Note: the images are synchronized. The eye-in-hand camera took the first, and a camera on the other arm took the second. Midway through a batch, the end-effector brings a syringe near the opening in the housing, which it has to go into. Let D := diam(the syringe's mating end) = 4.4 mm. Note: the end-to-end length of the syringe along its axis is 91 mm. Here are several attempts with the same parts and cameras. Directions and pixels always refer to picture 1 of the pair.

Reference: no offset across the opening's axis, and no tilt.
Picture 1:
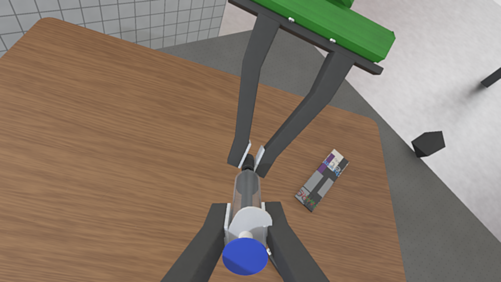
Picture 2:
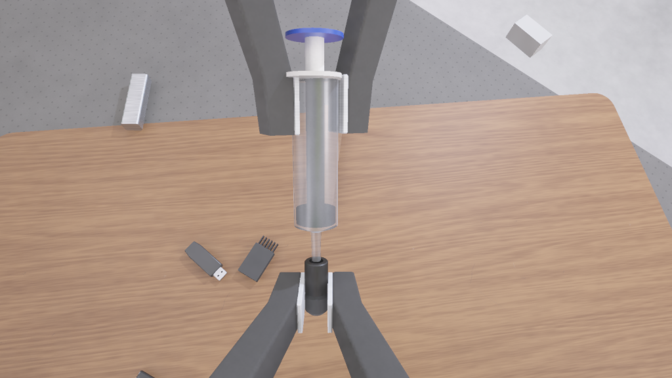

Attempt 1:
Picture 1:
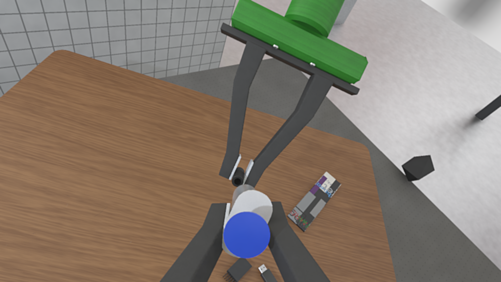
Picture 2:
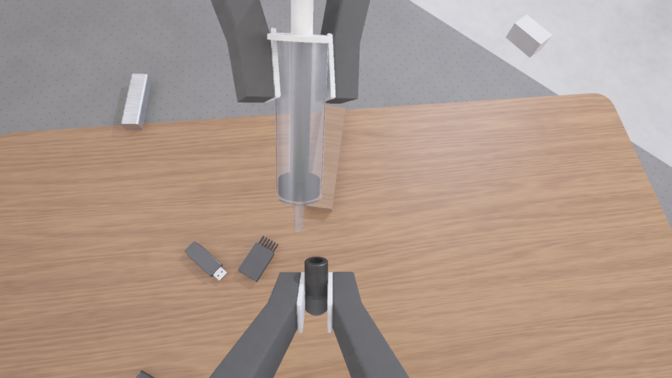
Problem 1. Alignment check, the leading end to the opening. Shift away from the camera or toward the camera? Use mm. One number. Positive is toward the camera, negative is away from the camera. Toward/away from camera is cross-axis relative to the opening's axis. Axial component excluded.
2.3
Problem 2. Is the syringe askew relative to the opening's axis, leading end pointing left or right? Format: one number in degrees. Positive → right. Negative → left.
-1
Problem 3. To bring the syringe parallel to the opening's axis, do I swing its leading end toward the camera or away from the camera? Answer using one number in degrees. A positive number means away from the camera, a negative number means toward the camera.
-12
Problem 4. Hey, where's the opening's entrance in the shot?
[237, 181]
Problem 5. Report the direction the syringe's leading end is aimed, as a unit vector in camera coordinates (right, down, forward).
[-0.03, -0.04, 1.00]

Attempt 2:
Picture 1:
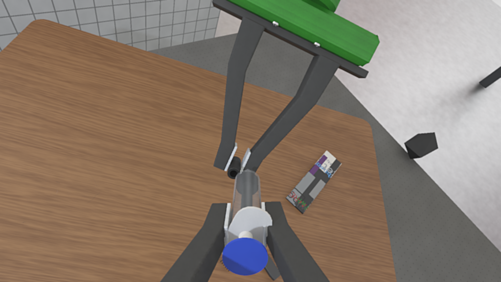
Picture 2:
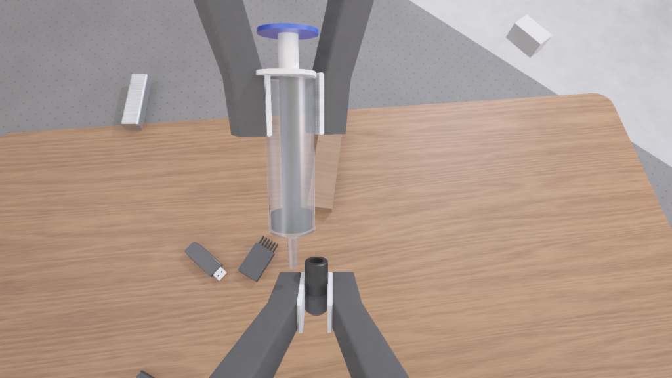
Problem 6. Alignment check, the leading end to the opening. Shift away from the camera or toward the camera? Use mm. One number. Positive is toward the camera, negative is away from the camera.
-3.5
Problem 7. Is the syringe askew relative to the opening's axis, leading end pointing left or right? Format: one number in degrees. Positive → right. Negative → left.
0
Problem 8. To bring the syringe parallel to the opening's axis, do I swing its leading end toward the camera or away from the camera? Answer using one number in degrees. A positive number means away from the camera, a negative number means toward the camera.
0
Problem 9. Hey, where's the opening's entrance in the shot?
[233, 173]
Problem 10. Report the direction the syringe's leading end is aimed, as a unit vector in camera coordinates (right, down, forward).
[0.01, -0.36, 0.93]

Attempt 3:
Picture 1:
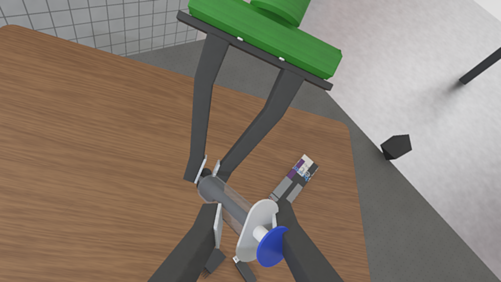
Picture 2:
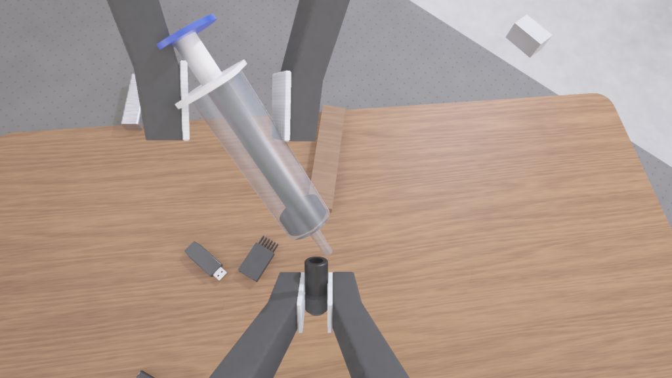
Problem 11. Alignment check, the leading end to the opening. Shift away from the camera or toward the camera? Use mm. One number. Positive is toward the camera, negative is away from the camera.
-11.3
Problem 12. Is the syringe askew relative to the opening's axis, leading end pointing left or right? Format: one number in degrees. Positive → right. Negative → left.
-30
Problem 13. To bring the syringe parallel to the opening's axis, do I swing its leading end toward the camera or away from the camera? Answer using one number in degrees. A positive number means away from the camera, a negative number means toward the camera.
-12
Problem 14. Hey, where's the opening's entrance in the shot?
[202, 186]
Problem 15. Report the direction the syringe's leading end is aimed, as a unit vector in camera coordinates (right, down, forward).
[-0.56, -0.28, 0.78]
